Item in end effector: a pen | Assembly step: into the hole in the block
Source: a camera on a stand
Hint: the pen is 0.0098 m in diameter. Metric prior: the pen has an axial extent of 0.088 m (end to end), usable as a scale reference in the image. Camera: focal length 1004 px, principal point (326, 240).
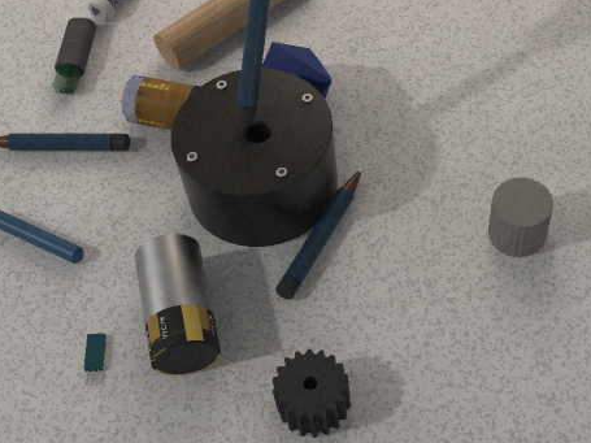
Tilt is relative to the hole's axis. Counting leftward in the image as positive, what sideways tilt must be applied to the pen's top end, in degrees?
17.4°

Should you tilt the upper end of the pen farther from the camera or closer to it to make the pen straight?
closer

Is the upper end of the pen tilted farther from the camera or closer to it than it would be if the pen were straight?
farther

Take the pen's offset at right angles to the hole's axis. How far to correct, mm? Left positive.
-4.8 mm

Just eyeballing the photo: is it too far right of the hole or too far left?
It's too far left.

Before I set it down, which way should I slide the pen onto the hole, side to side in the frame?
Right

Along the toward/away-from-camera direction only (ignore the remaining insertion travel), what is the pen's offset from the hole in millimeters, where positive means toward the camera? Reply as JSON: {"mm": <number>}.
{"mm": -5.2}

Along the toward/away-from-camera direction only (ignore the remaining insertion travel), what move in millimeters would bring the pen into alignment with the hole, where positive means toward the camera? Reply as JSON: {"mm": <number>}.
{"mm": 5.2}
